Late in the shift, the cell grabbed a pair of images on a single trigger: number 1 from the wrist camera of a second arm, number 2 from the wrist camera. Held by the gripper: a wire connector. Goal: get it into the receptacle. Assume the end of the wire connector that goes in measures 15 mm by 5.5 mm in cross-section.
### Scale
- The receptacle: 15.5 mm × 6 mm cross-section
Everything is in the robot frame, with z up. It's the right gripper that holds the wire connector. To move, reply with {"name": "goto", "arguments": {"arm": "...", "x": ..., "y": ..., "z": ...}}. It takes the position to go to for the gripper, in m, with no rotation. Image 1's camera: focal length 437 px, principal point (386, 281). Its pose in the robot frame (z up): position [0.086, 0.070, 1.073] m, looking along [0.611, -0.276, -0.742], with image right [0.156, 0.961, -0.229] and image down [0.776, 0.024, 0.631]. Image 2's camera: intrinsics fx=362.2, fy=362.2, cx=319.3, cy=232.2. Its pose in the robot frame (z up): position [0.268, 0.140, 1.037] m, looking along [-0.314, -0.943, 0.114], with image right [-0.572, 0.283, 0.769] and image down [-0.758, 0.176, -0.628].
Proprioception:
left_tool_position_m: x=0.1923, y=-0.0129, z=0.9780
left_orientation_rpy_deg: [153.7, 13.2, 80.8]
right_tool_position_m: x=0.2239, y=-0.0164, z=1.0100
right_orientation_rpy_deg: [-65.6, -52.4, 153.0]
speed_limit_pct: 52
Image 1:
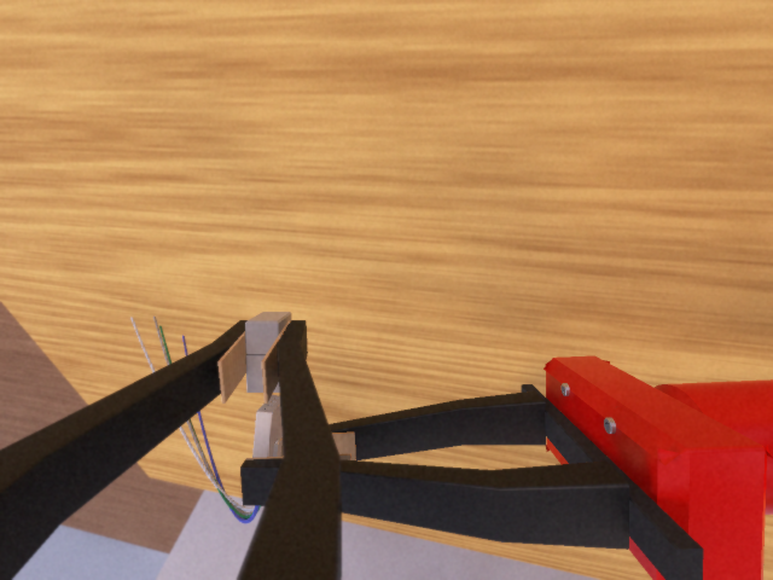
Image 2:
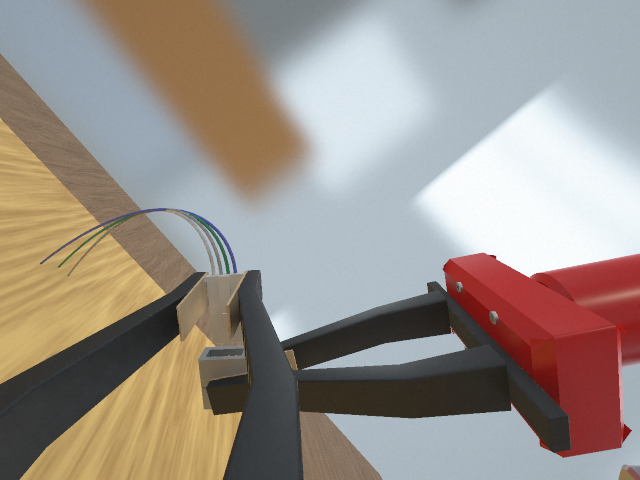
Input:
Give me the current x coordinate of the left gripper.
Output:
0.1923
